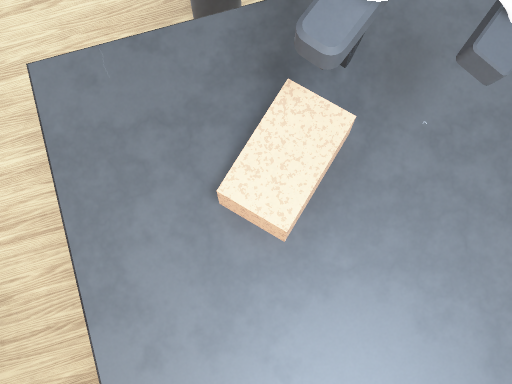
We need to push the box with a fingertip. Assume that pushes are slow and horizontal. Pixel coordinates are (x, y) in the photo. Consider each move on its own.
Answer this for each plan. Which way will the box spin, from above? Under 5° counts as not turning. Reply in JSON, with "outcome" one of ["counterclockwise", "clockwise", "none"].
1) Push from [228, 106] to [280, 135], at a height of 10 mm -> {"outcome": "clockwise"}
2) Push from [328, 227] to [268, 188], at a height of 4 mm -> {"outcome": "clockwise"}
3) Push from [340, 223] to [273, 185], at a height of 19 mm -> {"outcome": "clockwise"}
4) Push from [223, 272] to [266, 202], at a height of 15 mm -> {"outcome": "none"}
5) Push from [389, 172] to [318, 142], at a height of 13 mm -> {"outcome": "counterclockwise"}
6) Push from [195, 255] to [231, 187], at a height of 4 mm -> {"outcome": "clockwise"}
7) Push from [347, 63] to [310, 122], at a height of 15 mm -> {"outcome": "none"}
